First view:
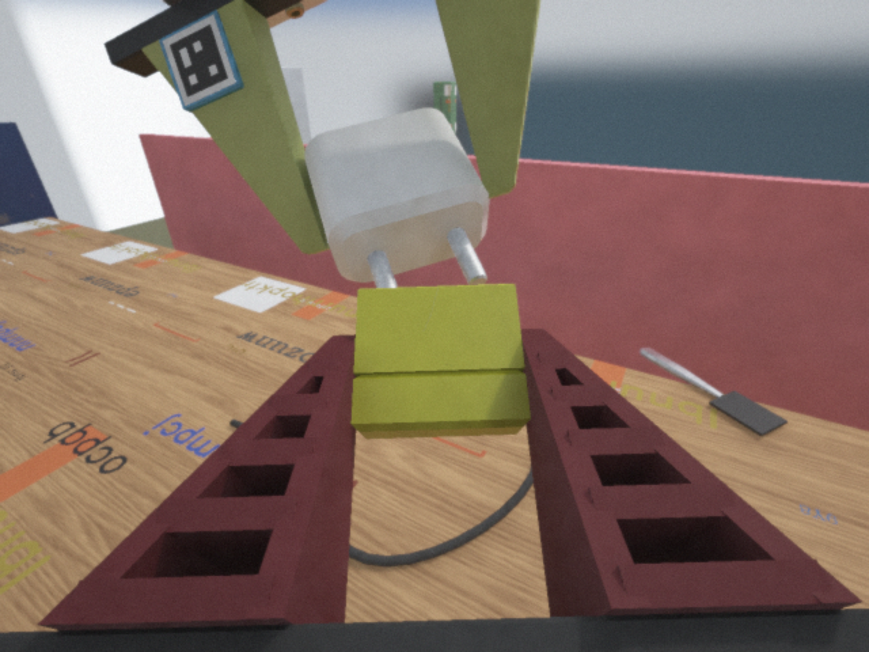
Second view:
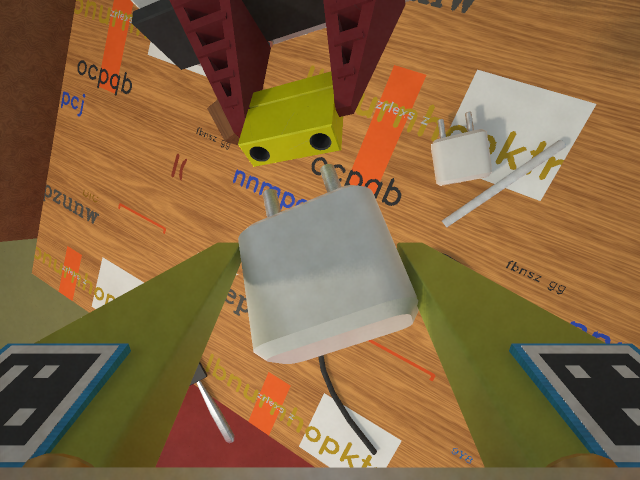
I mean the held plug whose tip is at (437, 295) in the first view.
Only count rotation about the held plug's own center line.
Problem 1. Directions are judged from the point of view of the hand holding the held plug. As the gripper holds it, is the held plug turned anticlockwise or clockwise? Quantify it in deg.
18° anticlockwise
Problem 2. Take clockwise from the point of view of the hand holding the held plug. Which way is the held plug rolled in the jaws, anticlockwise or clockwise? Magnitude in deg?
18° anticlockwise
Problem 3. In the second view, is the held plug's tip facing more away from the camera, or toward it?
away
